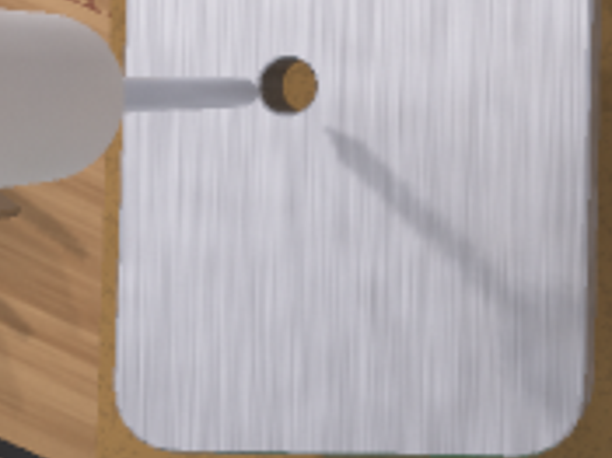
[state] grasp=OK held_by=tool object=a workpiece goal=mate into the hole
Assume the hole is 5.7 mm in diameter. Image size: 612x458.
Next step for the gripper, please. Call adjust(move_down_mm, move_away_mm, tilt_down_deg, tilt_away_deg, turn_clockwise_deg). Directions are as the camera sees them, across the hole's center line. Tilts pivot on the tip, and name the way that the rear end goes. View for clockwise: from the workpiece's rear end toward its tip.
adjust(-0.5, 0.0, 0, 0, 0)
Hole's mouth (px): [287, 86]
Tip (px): [261, 92]
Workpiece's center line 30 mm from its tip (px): [87, 96]
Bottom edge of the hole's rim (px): [287, 114]
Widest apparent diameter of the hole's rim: 57 px
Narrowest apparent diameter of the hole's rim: 56 px
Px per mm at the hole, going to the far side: 10.0
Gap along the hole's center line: 6.2 mm
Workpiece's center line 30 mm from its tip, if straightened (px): [86, 95]
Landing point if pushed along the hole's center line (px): [287, 91]
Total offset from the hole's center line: 0.5 mm
